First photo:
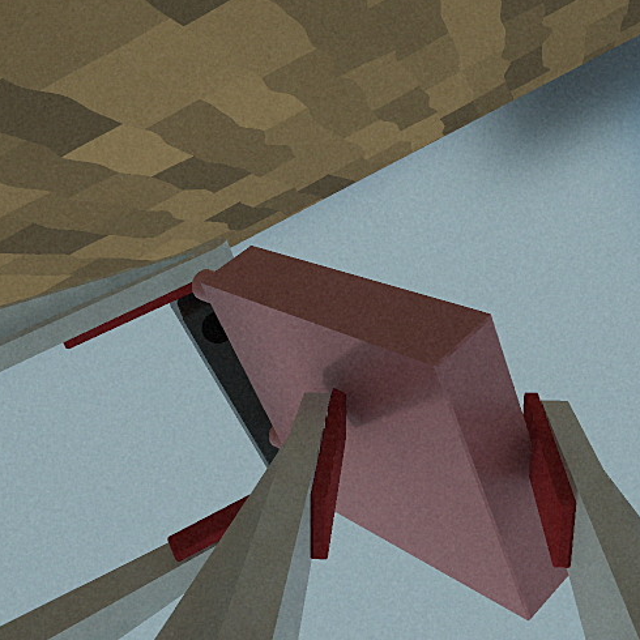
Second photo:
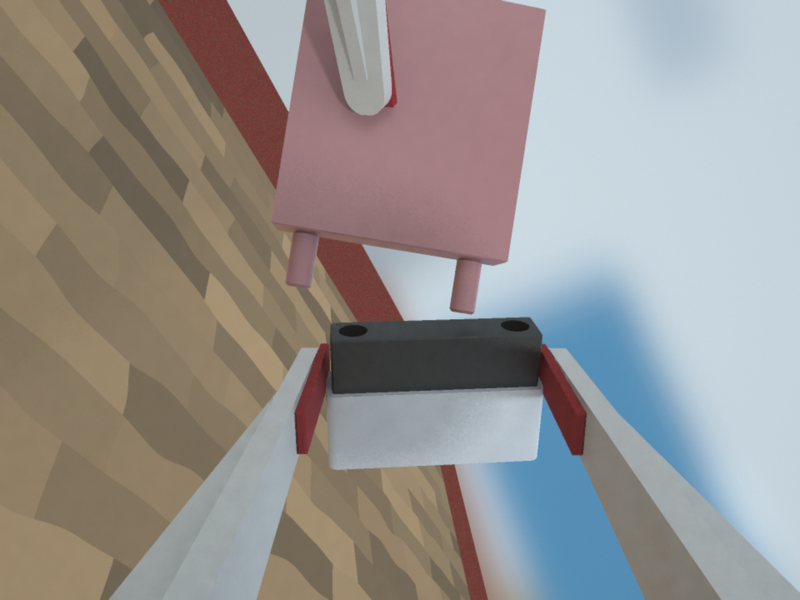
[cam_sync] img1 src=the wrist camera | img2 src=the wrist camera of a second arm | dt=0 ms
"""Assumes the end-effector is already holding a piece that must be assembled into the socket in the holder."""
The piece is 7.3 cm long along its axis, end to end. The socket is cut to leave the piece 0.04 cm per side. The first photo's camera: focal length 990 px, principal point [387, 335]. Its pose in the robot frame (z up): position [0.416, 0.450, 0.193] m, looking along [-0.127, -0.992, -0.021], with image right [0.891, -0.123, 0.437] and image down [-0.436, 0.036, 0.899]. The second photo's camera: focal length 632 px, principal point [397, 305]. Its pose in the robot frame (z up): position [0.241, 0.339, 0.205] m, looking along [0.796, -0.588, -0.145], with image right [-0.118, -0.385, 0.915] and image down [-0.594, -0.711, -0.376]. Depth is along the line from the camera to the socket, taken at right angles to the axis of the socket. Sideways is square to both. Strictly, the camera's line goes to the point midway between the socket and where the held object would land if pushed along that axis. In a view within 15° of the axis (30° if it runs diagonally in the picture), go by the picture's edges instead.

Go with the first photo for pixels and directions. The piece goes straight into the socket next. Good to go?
Not yet. Swing the piece's rear end 23° left and 10° towards the camera, pivoting on its tip. Shift the piece 13 mm away from the camera. Then slide it straight in.
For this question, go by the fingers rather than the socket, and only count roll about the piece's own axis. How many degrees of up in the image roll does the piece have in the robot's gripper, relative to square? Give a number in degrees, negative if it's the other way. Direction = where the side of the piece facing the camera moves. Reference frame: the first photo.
-27
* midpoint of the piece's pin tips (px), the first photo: [243, 362]
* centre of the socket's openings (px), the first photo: [261, 402]
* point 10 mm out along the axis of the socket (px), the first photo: [270, 419]
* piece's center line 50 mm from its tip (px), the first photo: [408, 434]
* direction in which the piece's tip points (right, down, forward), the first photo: [-0.66, -0.23, 0.71]
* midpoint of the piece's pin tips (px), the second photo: [380, 300]
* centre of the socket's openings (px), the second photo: [434, 328]
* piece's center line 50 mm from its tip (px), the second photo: [412, 93]
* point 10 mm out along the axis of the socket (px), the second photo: [435, 289]
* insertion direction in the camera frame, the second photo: [0.00, 0.93, 0.38]
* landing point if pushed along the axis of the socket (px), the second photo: [380, 328]
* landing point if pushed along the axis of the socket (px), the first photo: [237, 351]
